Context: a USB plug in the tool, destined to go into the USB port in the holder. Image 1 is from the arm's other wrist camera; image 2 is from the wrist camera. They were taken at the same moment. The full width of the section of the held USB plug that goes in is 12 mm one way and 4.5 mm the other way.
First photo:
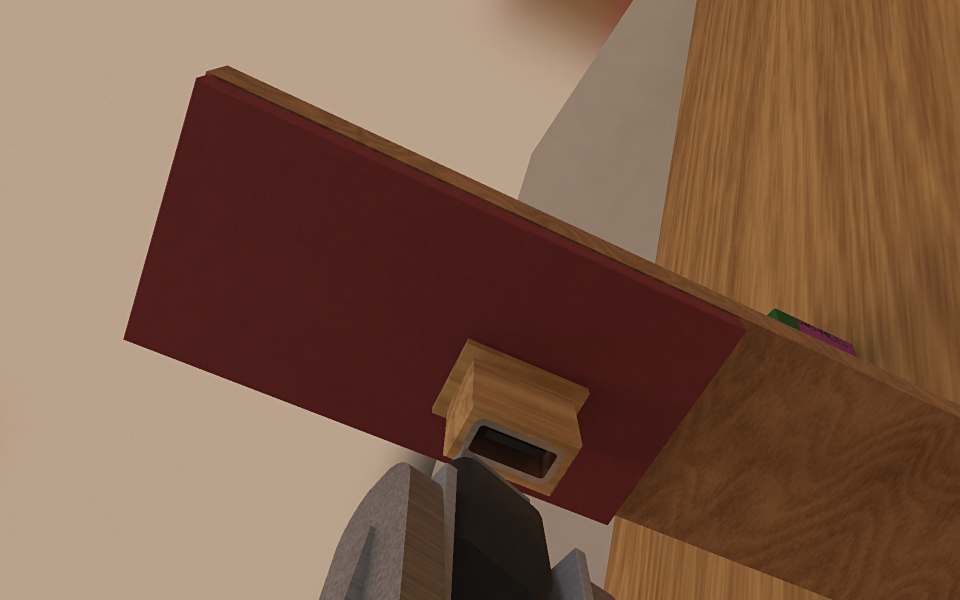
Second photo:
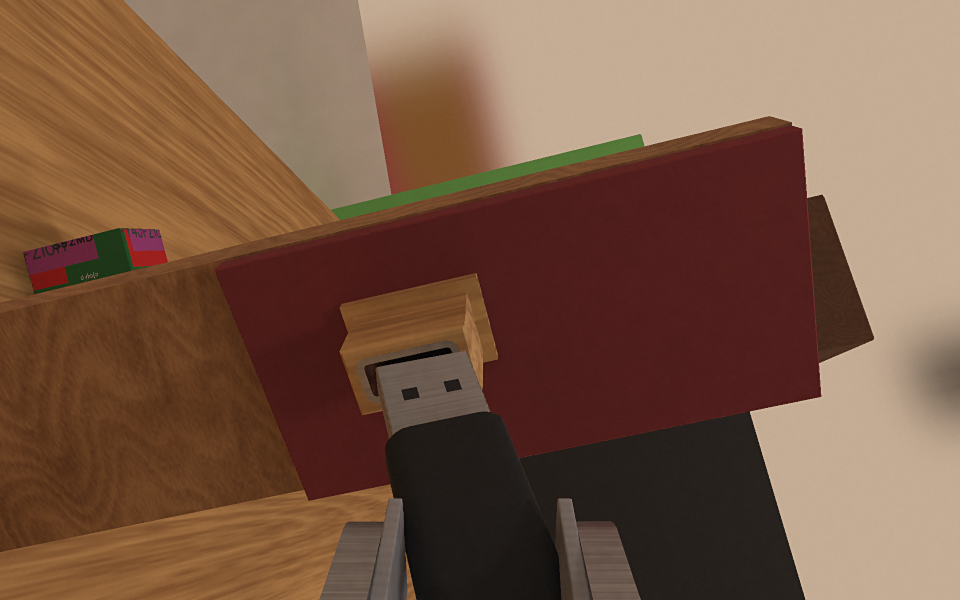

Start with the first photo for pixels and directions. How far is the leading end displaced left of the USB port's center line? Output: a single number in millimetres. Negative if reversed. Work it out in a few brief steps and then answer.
Leading end at (487, 484), USB port at (512, 452)
Gap along the axis ≈ 5.8 mm
Pushed straight in, it lands at (487, 459)
Its miss has a component of 25.2 px left
Scale that way ≈ 6.74 px/mm
Offset = 25.2 / 6.74 = 3.7 mm
Answer: 3.7
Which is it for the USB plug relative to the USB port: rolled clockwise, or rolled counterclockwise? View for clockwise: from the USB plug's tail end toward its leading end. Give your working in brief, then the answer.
Across its leading end, its midline runs from (454, 457) to (520, 511)
Matched to the USB port, that would run from (449, 465) to (525, 503)
So it's rolled about 13° clockwise
Answer: Clockwise
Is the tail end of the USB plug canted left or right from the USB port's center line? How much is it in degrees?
Left, 1°
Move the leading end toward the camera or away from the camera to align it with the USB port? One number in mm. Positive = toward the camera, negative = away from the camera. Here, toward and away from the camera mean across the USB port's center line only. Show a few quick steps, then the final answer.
The first photo: leading end at (487, 484), USB port at (512, 452)
The second photo: leading end at (422, 369), USB port at (411, 372)
Let g be the gap along the axis, d the offset away from the first photo's camera, and s the offset to the right in the first photo
s ≈ -3.7 mm
In the first photo it looks 4.3 mm out along the axis: 0.61 g + 0.8 d + 0.02 s = 4.3
In the second photo it looks -0.6 mm out along the axis: 0.47 g - 0.52 d + 0.71 s = -0.6
Solving: g = 5.6 mm, d = 1.2 mm
Answer: 1.2
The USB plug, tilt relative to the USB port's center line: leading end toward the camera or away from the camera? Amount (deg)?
Away, 25°
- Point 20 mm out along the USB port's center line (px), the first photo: (517, 554)
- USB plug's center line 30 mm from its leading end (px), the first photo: (479, 565)
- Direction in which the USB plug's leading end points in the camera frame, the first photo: [0.04, 0.01, 1.00]
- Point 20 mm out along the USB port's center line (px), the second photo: (393, 454)
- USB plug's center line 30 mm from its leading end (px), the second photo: (489, 583)
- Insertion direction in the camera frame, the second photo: [0.01, -0.36, 0.93]
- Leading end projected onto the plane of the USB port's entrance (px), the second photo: (425, 350)
